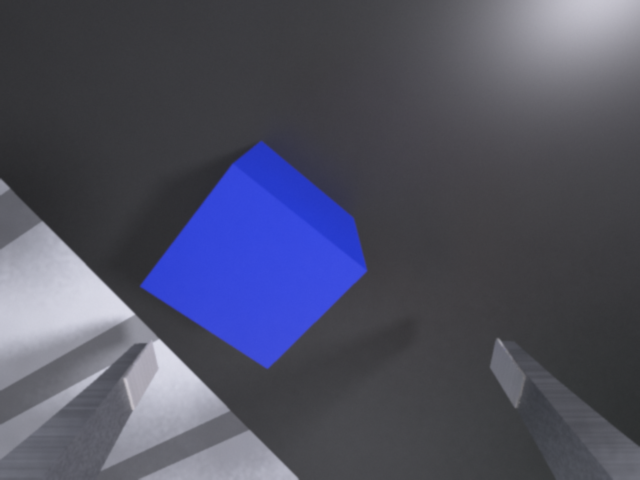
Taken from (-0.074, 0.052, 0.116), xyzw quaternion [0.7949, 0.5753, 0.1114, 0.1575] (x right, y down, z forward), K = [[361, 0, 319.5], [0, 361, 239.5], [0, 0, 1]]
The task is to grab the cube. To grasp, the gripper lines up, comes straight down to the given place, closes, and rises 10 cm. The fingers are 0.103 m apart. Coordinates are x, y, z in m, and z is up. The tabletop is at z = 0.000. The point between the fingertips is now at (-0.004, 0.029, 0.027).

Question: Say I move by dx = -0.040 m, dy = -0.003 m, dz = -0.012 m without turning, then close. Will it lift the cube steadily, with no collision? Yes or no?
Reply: Yes

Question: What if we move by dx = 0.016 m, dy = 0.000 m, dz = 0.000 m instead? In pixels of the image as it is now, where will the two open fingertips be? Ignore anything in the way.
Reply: (178, 391) and (499, 390)

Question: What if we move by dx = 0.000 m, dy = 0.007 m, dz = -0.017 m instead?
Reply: (193, 317) and (491, 315)

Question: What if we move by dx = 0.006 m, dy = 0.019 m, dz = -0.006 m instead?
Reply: (226, 341) and (548, 339)

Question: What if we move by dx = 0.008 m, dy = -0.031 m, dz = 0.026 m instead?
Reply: (20, 476) and (418, 475)

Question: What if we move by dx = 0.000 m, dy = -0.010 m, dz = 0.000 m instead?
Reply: (127, 362) and (461, 360)
